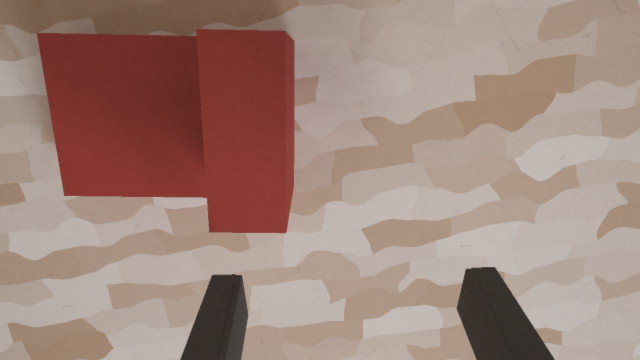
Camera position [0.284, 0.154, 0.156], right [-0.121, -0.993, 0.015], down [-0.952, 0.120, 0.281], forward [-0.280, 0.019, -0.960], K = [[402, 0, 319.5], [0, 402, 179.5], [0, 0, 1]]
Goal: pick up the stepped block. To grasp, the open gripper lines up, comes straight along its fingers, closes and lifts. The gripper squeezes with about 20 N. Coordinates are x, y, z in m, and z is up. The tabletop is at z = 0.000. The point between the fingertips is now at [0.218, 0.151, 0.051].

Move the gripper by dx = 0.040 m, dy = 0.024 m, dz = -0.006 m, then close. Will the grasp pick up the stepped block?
Yes

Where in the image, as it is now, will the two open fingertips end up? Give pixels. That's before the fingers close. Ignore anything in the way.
[140, 169] and [364, 163]
